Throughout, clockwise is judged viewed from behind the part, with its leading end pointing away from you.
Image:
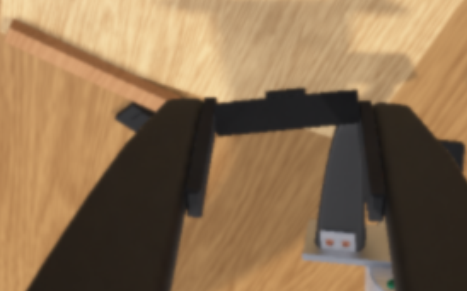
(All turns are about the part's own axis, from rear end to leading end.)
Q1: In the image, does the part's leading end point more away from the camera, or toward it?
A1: Away

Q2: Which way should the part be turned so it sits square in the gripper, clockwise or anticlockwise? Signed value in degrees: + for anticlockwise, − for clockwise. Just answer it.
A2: -7
